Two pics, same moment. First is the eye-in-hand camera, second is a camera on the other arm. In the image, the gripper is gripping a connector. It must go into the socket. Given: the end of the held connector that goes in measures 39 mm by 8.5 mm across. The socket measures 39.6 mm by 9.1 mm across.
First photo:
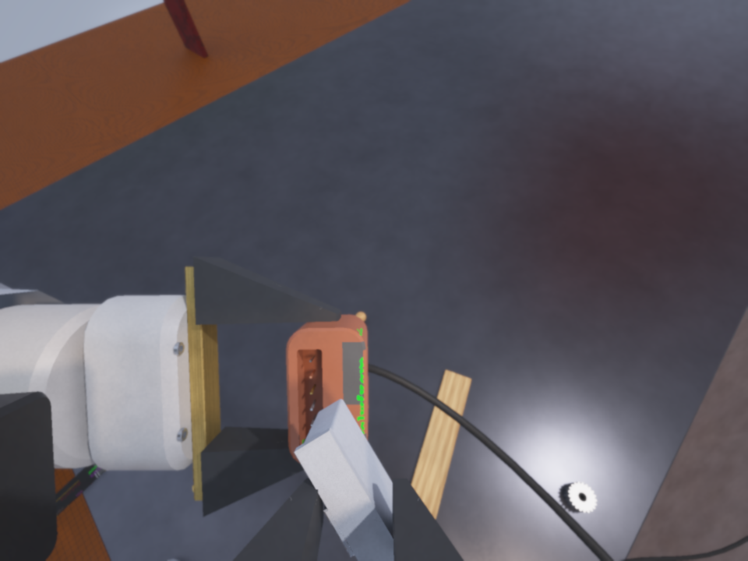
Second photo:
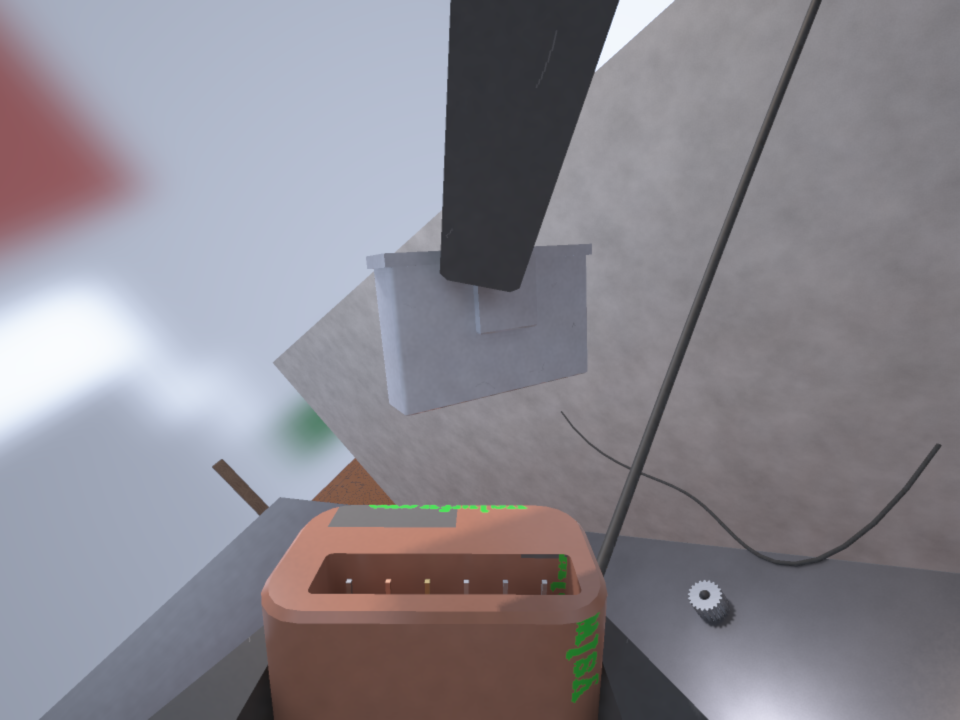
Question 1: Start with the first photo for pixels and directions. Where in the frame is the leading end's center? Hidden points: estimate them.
(363, 462)
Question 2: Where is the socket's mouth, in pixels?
(310, 403)
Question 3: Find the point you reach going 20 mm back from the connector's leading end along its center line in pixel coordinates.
(360, 506)
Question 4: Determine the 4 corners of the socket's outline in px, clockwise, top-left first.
(296, 349), (322, 349), (324, 456), (299, 456)
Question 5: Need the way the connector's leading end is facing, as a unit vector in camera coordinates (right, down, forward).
[0.01, 0.02, 1.00]
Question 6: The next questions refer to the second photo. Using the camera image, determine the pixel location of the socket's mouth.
(446, 572)
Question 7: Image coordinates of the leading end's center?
(496, 387)
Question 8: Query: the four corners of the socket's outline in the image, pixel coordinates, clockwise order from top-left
(327, 553), (569, 554), (583, 594), (305, 594)
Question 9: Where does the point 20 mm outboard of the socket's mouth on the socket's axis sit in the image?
(445, 450)
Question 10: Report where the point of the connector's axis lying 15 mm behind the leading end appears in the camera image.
(491, 306)
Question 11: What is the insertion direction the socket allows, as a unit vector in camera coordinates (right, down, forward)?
[-0.01, 0.98, 0.20]
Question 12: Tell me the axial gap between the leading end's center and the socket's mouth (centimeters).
2.39 cm
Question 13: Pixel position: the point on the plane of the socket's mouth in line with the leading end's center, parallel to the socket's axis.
(494, 504)
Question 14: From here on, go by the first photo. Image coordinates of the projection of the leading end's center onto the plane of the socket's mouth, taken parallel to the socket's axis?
(365, 423)
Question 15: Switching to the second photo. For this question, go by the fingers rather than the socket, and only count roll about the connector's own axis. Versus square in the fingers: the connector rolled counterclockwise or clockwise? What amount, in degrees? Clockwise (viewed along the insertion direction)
Counterclockwise, 30.7°
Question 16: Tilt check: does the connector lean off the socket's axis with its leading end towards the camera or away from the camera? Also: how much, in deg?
Away, 0.8°
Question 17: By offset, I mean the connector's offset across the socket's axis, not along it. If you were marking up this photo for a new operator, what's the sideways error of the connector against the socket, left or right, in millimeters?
Right, 8.2 mm
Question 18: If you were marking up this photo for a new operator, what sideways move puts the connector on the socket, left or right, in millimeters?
Left, 8.2 mm
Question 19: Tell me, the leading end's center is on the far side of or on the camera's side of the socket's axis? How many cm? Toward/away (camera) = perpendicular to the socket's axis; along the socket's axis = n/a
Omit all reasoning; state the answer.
Far side, 1.97 cm
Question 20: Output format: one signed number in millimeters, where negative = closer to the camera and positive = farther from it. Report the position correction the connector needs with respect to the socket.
-19.7
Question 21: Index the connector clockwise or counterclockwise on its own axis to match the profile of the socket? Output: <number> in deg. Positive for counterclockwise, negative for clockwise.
-30.5
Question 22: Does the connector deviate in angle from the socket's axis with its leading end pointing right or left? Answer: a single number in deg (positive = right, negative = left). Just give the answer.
4.2
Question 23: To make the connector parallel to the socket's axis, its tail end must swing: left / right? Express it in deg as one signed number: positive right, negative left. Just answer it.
4.2
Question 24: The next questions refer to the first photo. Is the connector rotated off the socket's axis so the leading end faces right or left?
Right
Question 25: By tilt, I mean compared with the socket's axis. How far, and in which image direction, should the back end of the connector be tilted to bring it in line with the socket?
1.8° to the right
